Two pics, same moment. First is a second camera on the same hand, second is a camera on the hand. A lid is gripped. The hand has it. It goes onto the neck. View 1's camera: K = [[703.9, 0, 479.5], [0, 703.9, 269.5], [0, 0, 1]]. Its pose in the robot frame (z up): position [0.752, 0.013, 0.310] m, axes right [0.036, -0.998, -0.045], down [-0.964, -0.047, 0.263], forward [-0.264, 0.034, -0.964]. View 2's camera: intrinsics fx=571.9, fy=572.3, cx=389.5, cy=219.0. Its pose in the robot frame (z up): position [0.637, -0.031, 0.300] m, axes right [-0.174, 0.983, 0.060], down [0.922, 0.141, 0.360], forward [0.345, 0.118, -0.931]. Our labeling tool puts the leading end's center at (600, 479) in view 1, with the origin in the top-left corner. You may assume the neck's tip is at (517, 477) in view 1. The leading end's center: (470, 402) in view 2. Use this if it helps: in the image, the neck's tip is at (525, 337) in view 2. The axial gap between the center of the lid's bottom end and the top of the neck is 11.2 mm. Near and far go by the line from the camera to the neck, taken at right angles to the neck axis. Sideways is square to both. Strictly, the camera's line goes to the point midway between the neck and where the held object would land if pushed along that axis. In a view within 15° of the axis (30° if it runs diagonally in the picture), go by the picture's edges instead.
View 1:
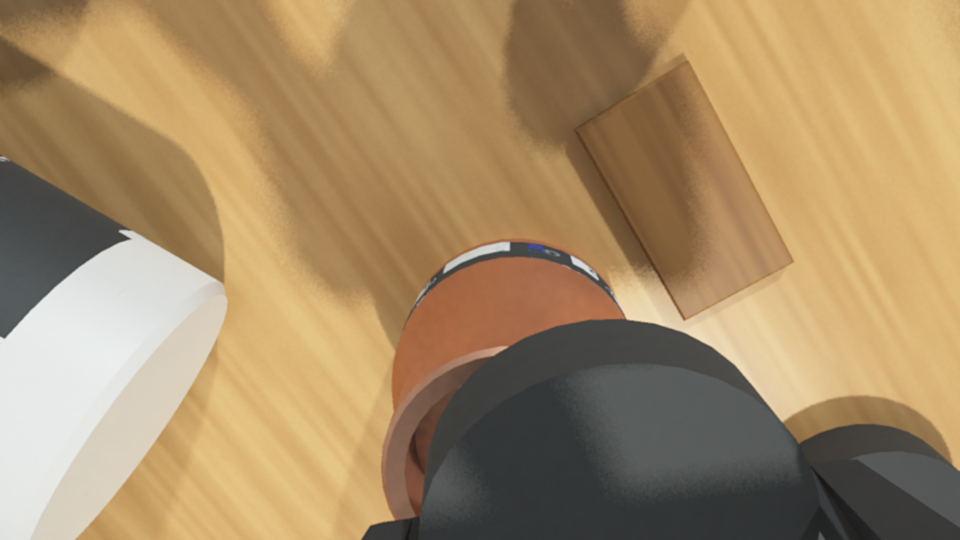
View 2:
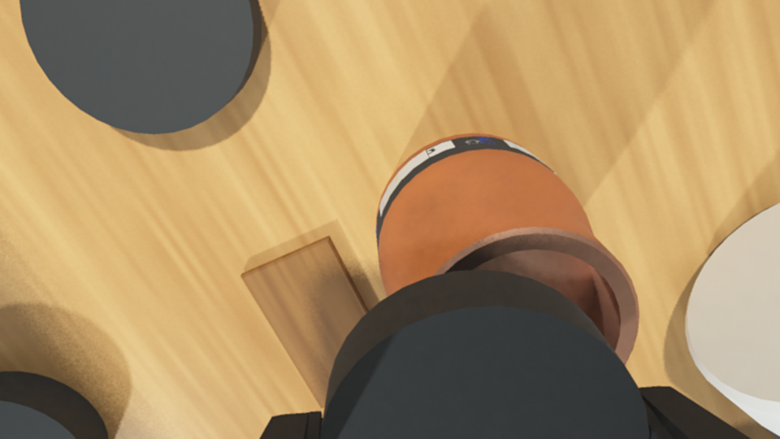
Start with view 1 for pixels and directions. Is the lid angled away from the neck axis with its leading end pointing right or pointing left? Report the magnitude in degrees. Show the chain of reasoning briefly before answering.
Leading end at (600, 479)
10 mm back along its center line: (613, 526)
If it were straight, that would be at (609, 522)
The difference has a component of 4.0 px right
At about 7.87 px/mm, that's 4.0 / 7.87 = 0.5 mm
Its rear end leans asin(0.5 / 10) = 3° that way, so its leading end points left
=> Left, 3 degrees
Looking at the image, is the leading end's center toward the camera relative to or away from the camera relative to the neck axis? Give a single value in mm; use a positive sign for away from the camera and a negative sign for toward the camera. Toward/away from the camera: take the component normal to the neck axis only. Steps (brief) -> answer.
View 1: leading end at (600, 479), neck at (517, 477)
View 2: leading end at (470, 402), neck at (525, 337)
Let g be the gap along the axis, d the offset away from view 1's camera, and s the offset to the right in view 1
s ≈ 12.3 mm
In view 1 it looks 0.2 mm out along the axis: 0.52 g + 0.85 d - 0.08 s = 0.2
In view 2 it looks 5.8 mm out along the axis: 0.6 g - 0.71 d - 0.38 s = 5.8
Solving: g = 11.1 mm, d = -5.4 mm
=> -5.4
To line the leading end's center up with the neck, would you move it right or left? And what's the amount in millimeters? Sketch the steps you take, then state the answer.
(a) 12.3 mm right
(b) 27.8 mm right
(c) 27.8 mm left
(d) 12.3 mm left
Leading end at (600, 479), neck at (517, 477)
Gap along the axis ≈ 11.2 mm
Pushed straight on, it lands at (591, 440)
Its miss has a component of 77.6 px right
Scale that way ≈ 6.32 px/mm
Offset = 77.6 / 6.32 = 12.3 mm
=> d
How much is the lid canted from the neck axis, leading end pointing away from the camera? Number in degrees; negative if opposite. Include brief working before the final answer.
If it were straight, the lid would be seen about 32° from end-on
It's seen about 36° from end-on
Its rear end leans 36 - 32 = 4° away from the camera, so its leading end points toward the camera
=> -4
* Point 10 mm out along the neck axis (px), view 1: (517, 515)
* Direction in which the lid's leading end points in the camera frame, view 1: [-0.01, -0.32, 0.95]
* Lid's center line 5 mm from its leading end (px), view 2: (475, 420)
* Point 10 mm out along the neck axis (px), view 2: (541, 369)
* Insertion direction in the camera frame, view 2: [-0.06, -0.36, 0.93]
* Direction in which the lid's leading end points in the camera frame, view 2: [-0.01, -0.30, 0.95]
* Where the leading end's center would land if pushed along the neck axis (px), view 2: (459, 363)
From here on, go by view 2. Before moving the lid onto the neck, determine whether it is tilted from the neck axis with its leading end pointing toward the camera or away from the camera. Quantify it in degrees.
Away, 5 degrees
